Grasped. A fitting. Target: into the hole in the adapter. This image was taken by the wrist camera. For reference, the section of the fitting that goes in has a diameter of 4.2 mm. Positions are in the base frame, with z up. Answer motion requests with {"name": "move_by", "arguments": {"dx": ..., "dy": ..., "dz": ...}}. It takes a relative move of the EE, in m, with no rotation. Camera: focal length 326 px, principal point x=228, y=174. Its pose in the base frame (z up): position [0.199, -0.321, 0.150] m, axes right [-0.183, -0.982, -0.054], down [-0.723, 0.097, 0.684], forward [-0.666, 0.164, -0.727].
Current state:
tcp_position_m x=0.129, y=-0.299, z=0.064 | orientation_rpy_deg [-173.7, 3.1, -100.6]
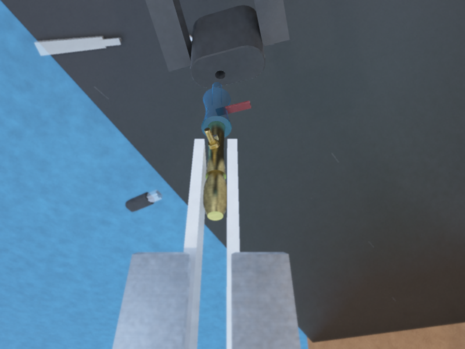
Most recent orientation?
[-173.7, 3.1, -100.6]

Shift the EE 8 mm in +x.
{"name": "move_by", "arguments": {"dx": 0.008, "dy": 0.000, "dz": 0.000}}

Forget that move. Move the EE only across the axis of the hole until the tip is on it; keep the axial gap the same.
{"name": "move_by", "arguments": {"dx": 0.000, "dy": -0.002, "dz": 0.000}}
